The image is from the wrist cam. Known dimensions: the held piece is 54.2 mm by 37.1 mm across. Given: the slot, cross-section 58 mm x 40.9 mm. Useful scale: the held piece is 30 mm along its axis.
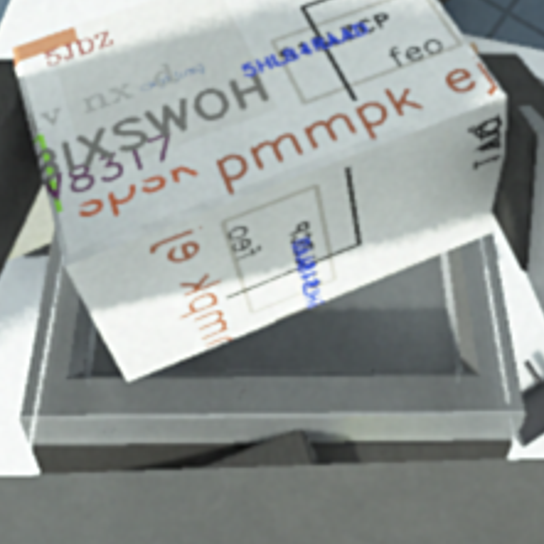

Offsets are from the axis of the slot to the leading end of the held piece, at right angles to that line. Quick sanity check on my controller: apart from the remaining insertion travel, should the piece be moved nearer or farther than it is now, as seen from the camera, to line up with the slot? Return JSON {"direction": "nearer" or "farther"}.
{"direction": "farther"}
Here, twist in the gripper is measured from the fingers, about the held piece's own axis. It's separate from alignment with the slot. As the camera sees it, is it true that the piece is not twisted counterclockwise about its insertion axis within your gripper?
No
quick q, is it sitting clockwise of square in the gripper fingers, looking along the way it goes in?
no
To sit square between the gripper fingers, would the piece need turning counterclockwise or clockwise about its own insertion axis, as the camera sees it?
Clockwise
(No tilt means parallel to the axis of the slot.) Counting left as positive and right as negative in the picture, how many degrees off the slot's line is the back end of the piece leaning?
8°
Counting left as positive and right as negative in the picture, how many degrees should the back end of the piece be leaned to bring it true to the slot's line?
-8°
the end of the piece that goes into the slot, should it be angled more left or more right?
left
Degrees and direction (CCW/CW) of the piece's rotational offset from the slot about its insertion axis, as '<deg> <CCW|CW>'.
20 CCW
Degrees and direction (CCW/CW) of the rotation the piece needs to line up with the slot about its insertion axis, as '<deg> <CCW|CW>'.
20 CW
